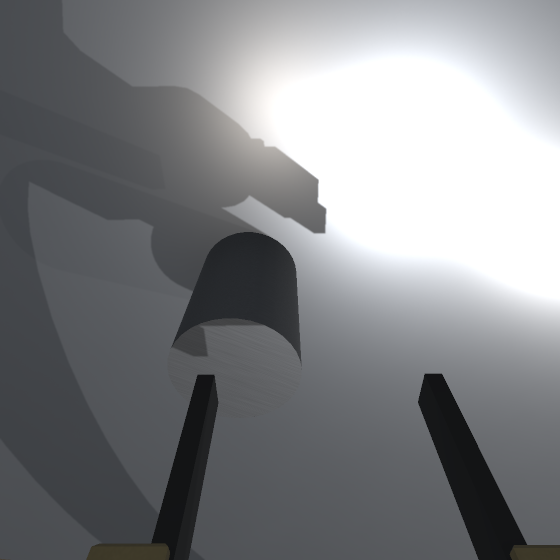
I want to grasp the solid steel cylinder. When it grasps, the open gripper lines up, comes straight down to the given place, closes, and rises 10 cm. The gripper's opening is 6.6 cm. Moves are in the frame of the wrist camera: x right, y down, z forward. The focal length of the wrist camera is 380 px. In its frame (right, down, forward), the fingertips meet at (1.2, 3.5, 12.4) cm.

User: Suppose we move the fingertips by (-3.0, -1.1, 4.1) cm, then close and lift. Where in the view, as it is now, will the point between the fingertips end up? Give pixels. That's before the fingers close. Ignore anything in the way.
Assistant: (240, 334)

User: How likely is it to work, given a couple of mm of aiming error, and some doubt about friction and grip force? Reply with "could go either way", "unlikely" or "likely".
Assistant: likely

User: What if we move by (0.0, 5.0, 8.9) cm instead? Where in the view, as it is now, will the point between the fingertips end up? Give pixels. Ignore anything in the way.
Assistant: (302, 431)

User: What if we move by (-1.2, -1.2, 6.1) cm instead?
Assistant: (281, 327)

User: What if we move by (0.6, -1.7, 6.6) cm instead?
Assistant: (316, 314)

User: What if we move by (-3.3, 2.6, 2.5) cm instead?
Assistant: (227, 435)

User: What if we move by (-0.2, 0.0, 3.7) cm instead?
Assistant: (303, 362)

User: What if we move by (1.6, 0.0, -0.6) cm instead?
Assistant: (371, 391)

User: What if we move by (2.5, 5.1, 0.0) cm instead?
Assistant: (396, 542)

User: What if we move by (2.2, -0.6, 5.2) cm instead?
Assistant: (353, 341)
